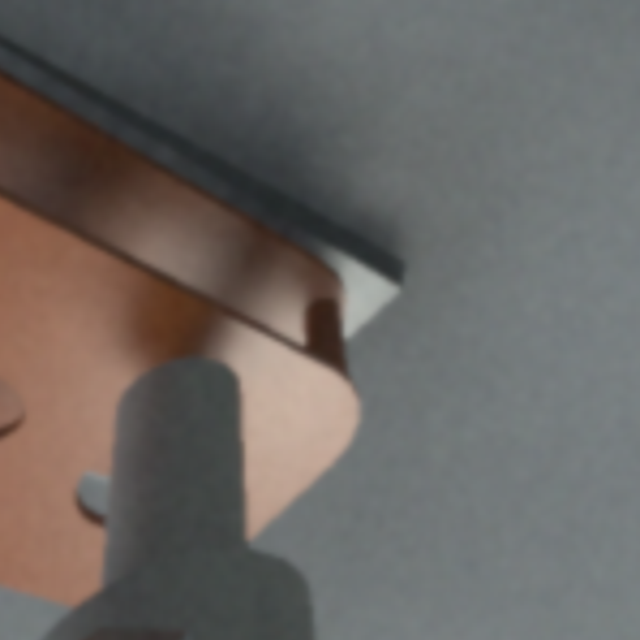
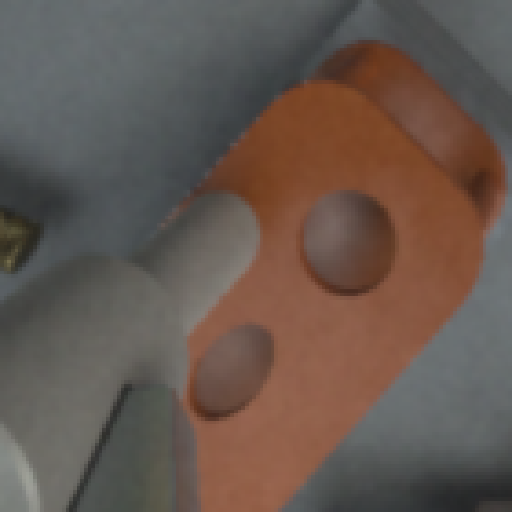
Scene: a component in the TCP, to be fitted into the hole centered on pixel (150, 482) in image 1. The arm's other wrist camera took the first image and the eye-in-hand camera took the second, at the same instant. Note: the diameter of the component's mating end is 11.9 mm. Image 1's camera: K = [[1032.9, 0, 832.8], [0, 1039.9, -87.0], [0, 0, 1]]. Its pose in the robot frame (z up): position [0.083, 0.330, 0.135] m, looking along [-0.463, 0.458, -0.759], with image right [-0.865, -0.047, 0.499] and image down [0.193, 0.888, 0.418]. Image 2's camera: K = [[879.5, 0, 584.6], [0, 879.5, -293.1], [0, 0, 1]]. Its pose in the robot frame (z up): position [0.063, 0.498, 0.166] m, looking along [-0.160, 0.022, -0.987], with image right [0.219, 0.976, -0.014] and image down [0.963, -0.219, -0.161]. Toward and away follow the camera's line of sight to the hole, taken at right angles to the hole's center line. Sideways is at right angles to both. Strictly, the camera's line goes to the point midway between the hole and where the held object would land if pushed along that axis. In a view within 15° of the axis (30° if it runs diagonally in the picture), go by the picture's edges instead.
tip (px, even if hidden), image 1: [180, 394]
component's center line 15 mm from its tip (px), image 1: [178, 505]
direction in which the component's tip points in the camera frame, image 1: [-0.48, -0.38, 0.79]
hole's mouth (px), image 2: [347, 242]
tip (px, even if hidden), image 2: [221, 233]
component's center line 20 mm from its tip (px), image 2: [142, 310]
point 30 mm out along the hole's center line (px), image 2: [255, 379]
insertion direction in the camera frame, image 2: [0.07, 0.10, 0.99]
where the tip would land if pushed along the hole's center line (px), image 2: [236, 217]
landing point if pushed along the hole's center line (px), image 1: [182, 364]

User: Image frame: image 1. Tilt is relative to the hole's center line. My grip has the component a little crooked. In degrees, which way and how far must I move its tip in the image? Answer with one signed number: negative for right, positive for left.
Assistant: -2°

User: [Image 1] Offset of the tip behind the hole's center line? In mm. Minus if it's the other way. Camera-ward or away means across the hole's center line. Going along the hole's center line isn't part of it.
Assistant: -16.8

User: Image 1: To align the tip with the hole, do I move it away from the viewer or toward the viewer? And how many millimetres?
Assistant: 16.8 mm away

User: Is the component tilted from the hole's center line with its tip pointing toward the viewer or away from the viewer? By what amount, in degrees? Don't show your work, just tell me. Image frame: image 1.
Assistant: 1° toward

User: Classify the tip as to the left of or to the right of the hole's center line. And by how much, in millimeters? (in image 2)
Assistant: 14.8 mm left

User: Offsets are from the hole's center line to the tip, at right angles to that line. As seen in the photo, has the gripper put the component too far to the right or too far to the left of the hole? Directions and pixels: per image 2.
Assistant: It has put it too far to the left.
